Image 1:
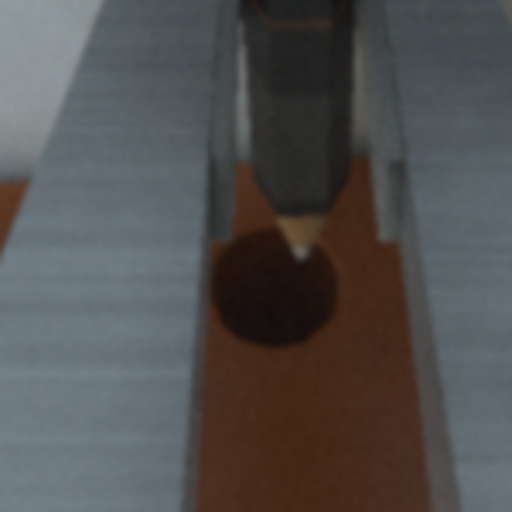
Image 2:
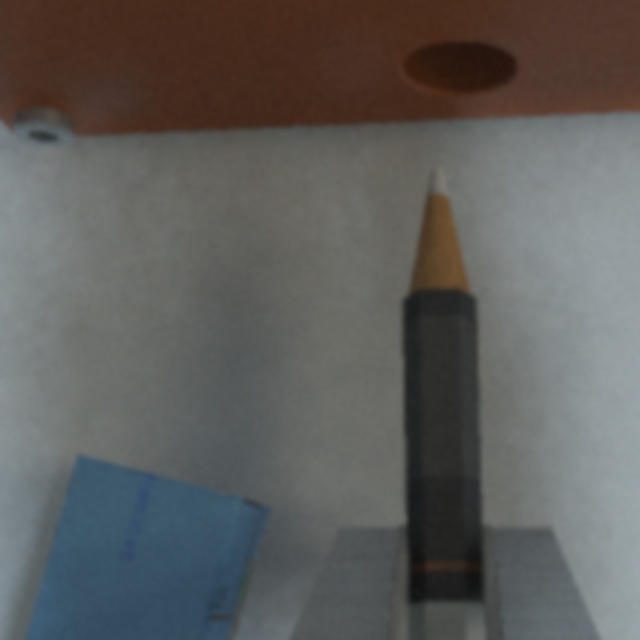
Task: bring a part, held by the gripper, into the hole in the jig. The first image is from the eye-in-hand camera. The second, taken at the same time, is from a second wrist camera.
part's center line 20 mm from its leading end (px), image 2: [440, 355]
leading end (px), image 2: [436, 163]
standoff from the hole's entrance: 10.9 mm
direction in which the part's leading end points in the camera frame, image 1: [0.02, 0.61, 0.79]
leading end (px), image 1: [302, 253]
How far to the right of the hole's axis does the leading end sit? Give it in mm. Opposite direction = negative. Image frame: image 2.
-2.4
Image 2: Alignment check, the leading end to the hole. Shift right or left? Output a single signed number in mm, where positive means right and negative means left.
2.4
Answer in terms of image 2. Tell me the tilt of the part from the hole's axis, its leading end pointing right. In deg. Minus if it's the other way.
-0.7
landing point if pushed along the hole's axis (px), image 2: [435, 60]
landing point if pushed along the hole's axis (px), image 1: [301, 307]
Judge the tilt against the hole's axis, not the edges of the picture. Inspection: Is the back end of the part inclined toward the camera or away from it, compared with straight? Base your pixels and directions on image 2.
The back end is inclined 2.1° toward the camera.
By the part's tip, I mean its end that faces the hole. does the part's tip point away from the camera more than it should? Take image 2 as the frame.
yes
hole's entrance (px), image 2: [459, 69]
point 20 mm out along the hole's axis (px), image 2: [460, 257]
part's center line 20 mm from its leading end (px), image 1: [300, 142]
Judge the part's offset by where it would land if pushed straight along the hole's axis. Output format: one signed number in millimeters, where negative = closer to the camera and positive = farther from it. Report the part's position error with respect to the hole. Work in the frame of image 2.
-2.2
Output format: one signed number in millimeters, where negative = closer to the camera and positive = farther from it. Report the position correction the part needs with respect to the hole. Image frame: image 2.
2.2
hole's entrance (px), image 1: [275, 284]
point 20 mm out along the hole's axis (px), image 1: [273, 179]
